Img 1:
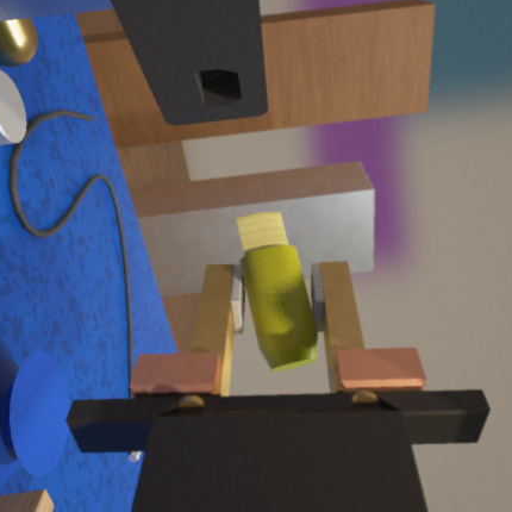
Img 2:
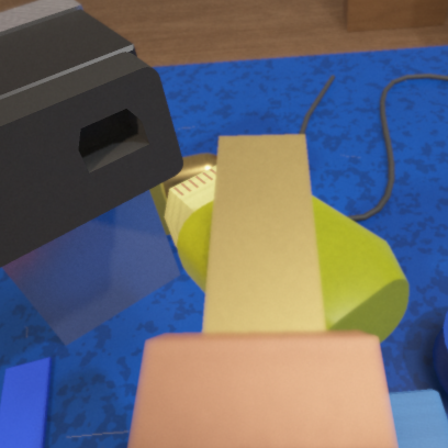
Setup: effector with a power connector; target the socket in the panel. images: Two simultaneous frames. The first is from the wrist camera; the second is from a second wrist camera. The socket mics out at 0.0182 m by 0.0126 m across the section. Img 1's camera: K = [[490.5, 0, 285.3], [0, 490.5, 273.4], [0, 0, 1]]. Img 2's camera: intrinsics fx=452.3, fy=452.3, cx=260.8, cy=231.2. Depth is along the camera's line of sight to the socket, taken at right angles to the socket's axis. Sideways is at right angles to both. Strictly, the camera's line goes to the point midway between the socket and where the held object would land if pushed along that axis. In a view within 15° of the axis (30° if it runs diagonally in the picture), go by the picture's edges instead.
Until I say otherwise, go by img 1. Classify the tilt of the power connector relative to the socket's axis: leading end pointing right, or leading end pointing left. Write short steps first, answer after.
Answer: Leading end at (259,224)
30 mm back along its center line: (283,322)
If it were straight, that would be at (271,325)
The difference has a component of 12.1 px right
At about 3.6 px/mm, that's 12.1 / 3.6 = 3.4 mm
Its back end leans asin(3.4 / 30) = 7° that way, so its leading end points left
Answer: left
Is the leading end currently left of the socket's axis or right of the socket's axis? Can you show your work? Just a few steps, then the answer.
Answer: Leading end at (259,224), socket at (219,88)
Gap along the axis ≈ 45.5 mm
Pushed straight in, it lands at (244,90)
Its miss has a component of 24.0 px right
Scale that way ≈ 3.19 px/mm
Offset = 24.0 / 3.19 = 7.5 mm
Answer: right
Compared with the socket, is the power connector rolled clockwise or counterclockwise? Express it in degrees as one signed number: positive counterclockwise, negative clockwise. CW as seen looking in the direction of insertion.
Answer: -1
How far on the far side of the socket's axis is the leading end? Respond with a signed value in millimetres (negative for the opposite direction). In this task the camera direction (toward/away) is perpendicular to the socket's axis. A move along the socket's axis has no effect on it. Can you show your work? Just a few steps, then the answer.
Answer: Img 1: leading end at (259,224), socket at (219,88)
Img 2: leading end at (205,199), socket at (112,138)
Let g be the gap along the axis, d the offset away from img 1's camera, and s the offset to the right in img 1
s ≈ 7.5 mm
In img 1 it looks 37.8 mm out along the axis: 0.81 g + 0.59 d - 0.02 s = 37.8
In img 2 it looks 4.6 mm across the axis (right is positive): 0.92 d + 0.39 s = 4.6
Solving: g = 45.5 mm, d = 1.8 mm
Answer: 1.8
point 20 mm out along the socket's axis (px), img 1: (225,145)
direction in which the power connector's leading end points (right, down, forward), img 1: [-0.23, -0.94, 0.26]
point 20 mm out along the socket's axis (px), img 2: (147,173)
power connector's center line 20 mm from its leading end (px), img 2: (266,250)
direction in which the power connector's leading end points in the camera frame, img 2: [-0.58, -0.46, 0.67]
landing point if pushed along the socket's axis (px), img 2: (110,111)
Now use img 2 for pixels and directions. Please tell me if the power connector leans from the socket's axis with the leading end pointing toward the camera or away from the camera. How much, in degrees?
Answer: away, 6°
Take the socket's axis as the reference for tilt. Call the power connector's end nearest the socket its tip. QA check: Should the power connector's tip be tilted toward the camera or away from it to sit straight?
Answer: The tip should be tilted 6° toward the camera.
